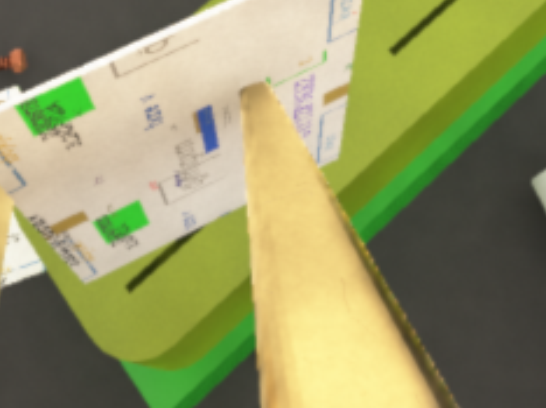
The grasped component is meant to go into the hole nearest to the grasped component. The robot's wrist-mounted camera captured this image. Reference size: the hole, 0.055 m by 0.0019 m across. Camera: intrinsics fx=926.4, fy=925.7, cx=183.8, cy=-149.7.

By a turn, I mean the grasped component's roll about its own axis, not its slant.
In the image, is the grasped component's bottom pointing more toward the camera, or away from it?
Away
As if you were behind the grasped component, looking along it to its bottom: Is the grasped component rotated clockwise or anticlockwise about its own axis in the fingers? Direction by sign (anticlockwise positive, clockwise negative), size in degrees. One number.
22
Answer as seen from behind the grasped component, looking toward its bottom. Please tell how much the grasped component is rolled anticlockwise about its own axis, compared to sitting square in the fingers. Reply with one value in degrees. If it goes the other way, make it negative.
22
